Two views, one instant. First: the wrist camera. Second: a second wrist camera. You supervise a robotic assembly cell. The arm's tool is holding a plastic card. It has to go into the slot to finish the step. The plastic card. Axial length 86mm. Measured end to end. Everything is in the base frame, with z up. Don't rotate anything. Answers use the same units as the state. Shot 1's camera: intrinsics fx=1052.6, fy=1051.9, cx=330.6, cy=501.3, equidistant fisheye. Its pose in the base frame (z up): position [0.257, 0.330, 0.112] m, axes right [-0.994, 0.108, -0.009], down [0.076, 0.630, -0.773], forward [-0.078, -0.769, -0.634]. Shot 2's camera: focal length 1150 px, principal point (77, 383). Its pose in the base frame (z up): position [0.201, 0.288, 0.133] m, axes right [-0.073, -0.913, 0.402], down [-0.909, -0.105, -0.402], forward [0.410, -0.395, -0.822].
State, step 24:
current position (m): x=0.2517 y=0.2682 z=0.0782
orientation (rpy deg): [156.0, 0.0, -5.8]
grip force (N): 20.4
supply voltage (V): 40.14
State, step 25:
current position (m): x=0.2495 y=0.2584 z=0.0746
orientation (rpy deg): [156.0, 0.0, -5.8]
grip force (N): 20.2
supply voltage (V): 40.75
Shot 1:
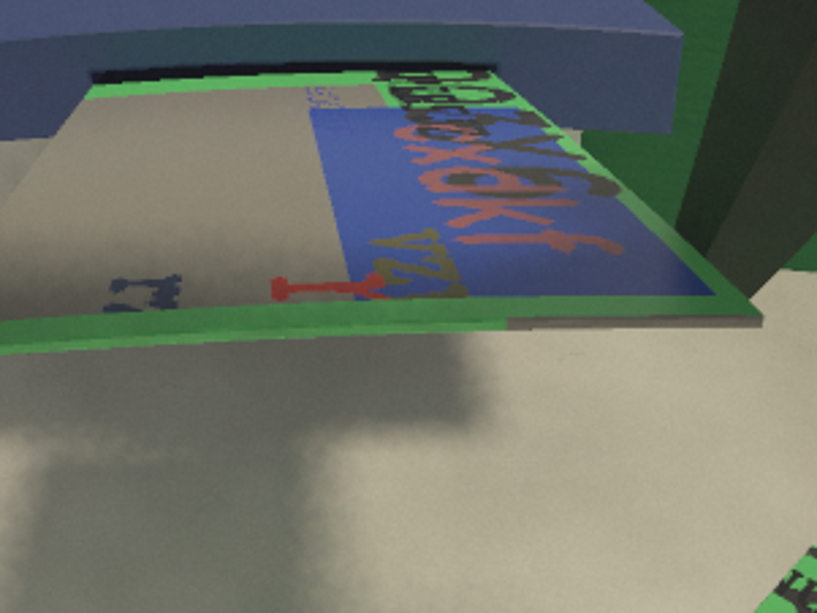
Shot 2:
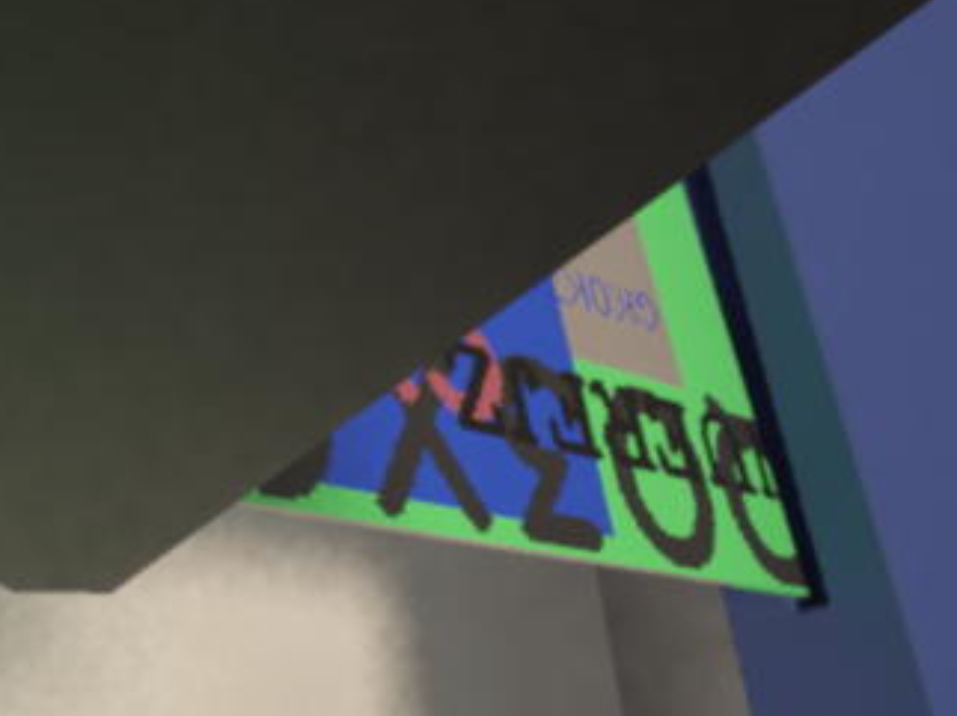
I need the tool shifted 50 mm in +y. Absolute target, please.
x=0.2495 y=0.3084 z=0.0746
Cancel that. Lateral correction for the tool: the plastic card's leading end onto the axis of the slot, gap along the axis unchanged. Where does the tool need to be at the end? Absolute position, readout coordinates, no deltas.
x=0.2496 y=0.2584 z=0.0746
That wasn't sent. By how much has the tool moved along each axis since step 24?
x=-0.0022 y=-0.0098 z=-0.0036
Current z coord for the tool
0.0746
